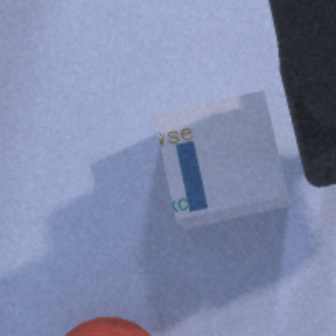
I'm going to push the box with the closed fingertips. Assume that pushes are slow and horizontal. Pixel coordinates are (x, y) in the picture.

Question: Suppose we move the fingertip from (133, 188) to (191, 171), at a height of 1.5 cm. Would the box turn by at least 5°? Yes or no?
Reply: No
